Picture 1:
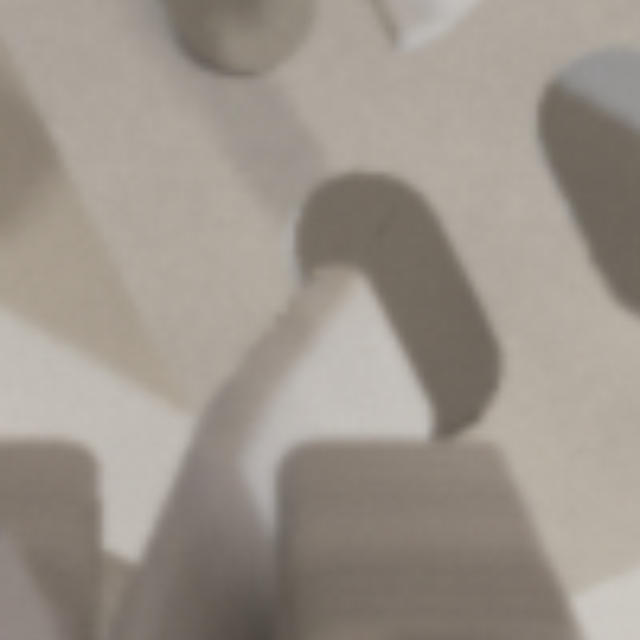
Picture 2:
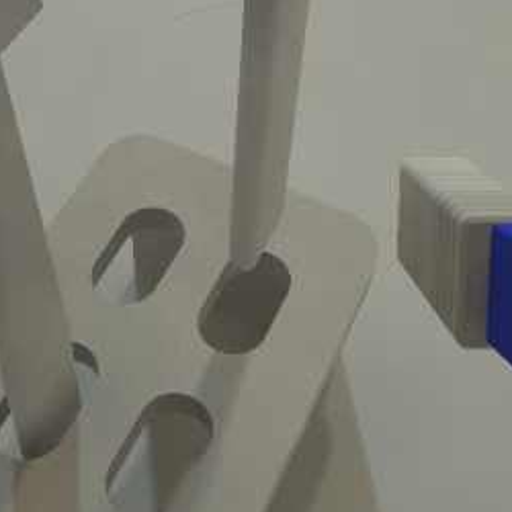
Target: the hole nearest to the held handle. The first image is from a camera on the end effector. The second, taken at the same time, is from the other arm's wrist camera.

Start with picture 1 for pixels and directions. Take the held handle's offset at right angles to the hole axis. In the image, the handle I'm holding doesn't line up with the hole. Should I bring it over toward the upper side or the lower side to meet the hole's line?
upper
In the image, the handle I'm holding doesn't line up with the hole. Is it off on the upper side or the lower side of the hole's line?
lower
